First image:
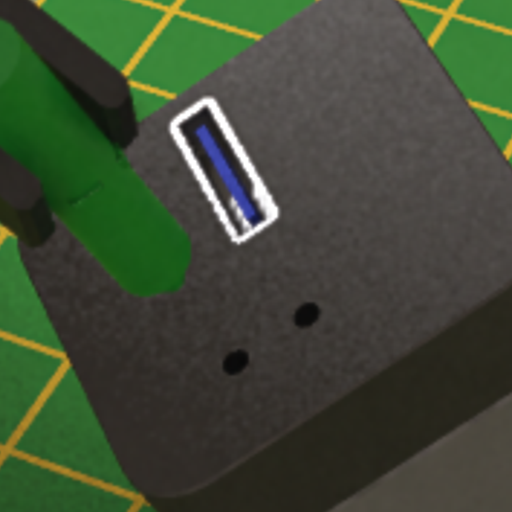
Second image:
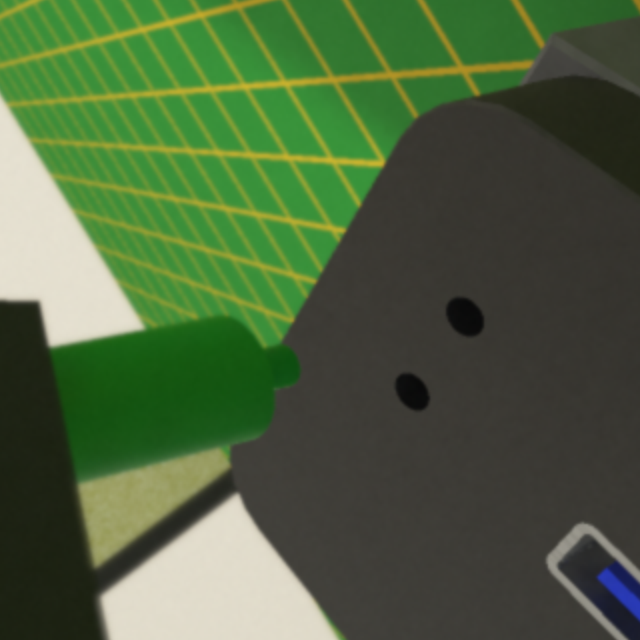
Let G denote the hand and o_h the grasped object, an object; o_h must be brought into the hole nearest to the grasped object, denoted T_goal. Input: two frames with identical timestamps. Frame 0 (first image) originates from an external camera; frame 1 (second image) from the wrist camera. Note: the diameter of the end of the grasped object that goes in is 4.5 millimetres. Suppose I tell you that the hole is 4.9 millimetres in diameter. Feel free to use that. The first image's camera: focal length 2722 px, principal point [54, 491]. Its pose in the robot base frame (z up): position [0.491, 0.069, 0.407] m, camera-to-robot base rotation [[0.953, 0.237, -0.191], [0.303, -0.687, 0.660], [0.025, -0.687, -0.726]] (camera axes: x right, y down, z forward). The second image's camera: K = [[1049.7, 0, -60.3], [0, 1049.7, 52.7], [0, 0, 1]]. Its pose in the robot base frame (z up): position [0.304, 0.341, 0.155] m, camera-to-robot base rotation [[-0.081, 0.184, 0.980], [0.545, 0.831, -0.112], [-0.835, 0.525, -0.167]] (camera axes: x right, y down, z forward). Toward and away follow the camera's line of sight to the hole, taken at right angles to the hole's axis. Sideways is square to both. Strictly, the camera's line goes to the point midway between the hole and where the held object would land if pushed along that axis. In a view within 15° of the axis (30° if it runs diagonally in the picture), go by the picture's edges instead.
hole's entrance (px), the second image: [464, 316]
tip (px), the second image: [286, 364]
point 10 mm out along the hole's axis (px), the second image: [414, 338]
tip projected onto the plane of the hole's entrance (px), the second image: [439, 303]
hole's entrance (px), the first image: [235, 362]
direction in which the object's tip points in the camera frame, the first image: [0.43, 0.38, 0.82]
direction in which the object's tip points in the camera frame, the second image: [0.90, -0.04, 0.43]
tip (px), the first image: [172, 280]
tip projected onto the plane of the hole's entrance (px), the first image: [247, 372]
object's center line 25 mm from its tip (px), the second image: [93, 407]

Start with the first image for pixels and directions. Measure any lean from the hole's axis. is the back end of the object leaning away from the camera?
no

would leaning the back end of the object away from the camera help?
yes

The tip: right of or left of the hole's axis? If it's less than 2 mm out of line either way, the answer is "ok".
ok
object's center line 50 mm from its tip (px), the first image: [32, 121]
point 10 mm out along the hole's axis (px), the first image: [209, 330]

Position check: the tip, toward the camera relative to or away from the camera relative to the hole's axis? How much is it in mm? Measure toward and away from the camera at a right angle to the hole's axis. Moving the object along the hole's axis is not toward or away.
toward, 3 mm

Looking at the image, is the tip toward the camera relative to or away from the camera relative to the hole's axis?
toward
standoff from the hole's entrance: 28 mm

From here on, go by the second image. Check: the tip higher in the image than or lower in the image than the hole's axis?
higher
